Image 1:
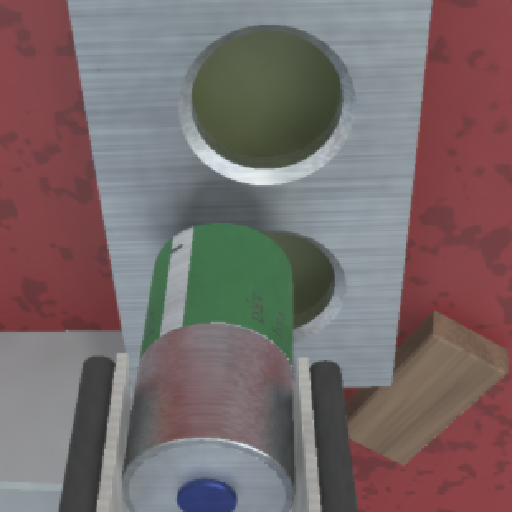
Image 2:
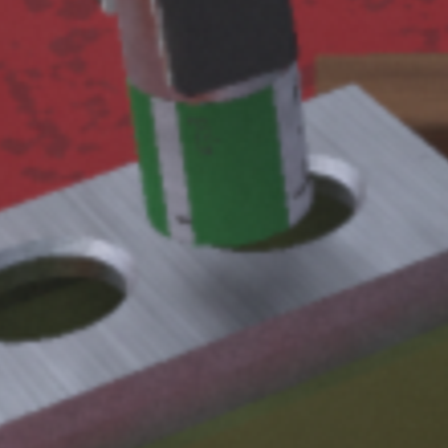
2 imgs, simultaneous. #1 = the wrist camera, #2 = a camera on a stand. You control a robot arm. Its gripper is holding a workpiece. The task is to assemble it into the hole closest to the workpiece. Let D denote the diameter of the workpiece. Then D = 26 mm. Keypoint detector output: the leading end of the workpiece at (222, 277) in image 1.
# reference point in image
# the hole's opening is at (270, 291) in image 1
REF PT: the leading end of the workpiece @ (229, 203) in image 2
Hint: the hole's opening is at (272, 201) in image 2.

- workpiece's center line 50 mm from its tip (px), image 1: (207, 495)
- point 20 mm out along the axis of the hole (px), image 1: (273, 360)
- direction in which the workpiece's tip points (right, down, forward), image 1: [0.03, -0.70, 0.71]
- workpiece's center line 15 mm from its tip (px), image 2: (219, 122)
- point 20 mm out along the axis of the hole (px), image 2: (254, 94)
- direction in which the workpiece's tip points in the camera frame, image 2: [0.03, 0.85, 0.53]
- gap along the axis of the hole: 0.8 cm
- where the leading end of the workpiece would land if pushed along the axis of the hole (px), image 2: (237, 247)
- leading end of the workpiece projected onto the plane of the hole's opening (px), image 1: (223, 250)
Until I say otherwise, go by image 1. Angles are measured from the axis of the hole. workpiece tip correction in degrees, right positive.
-2
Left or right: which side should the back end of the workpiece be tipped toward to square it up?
Right
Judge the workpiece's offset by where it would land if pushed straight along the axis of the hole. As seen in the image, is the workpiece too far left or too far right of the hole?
Too far left
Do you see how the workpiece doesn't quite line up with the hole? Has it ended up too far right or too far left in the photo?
It's ended up too far left.
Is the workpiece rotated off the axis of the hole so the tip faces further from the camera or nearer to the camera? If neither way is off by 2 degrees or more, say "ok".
ok
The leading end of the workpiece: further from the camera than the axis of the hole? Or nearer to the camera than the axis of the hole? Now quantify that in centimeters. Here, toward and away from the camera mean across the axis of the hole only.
nearer, 1.1 cm
